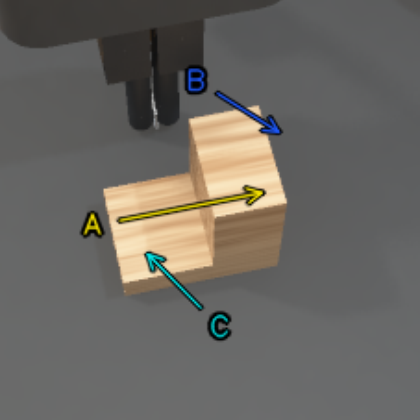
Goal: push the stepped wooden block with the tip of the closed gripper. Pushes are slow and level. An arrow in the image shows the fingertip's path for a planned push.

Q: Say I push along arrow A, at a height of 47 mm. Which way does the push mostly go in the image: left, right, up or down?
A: right

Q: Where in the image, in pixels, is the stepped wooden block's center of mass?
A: (215, 204)

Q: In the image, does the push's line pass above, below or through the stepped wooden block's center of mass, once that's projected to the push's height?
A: Below it

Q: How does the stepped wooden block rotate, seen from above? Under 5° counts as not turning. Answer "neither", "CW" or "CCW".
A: CCW
